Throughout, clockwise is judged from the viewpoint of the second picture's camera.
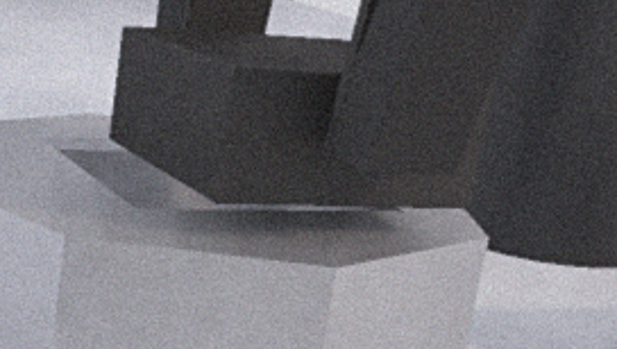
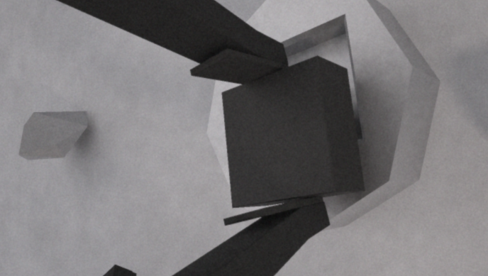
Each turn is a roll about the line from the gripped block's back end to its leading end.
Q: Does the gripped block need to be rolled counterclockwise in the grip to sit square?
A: yes
